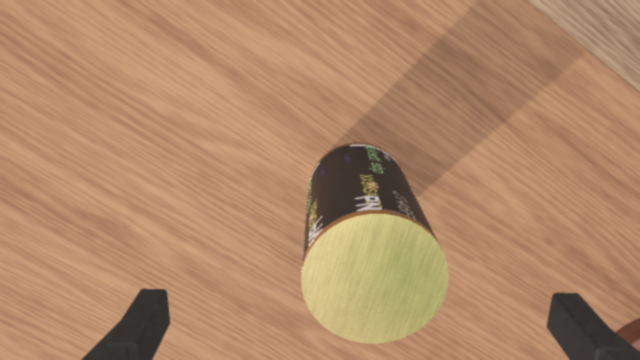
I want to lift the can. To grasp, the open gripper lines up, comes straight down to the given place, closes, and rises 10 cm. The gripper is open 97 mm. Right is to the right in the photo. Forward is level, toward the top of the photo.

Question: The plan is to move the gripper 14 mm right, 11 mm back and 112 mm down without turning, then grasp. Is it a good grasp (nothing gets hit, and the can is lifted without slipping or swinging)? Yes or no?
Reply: No

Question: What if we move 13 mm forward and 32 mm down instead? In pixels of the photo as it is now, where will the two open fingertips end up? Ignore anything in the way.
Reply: (195, 210) and (509, 213)

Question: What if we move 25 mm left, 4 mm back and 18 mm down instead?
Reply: (104, 282) and (435, 285)
